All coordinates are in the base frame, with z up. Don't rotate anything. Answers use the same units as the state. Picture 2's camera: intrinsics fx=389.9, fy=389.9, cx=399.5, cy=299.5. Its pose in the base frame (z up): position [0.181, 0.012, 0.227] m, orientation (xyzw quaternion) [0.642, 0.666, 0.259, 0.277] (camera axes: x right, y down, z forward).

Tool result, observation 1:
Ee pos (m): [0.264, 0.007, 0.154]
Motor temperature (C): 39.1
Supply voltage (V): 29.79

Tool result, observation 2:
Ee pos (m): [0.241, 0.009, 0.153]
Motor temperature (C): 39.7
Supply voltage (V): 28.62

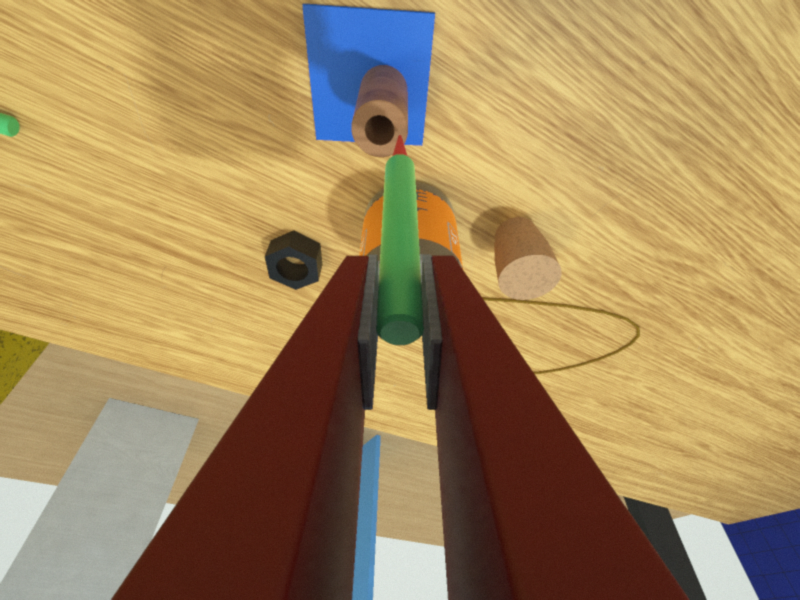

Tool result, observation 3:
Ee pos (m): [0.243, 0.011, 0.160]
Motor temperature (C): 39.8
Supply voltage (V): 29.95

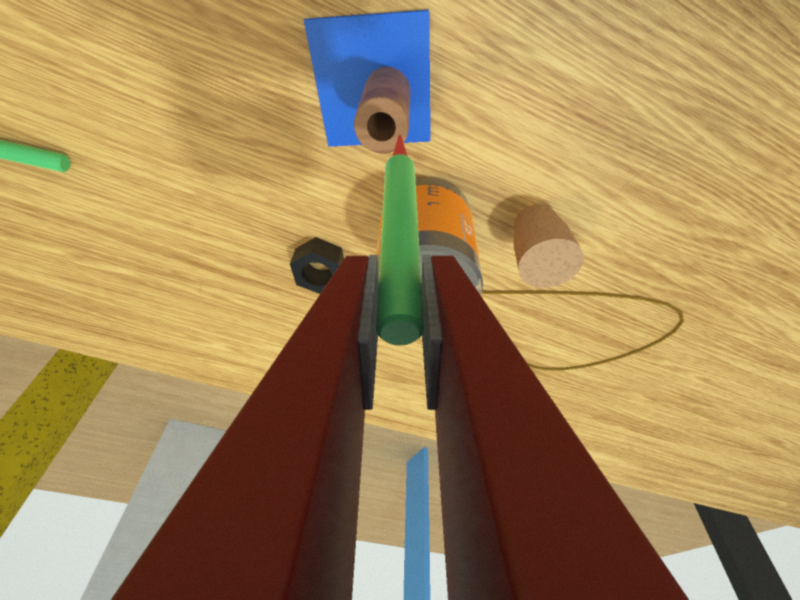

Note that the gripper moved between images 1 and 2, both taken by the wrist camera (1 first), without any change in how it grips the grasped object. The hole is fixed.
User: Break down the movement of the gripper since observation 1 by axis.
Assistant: [-0.021, 0.004, 0.006]

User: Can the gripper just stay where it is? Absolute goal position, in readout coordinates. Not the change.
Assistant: [0.243, 0.011, 0.160]

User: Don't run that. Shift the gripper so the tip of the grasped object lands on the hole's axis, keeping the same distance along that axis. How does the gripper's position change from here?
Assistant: [0.001, -0.008, 0.000]
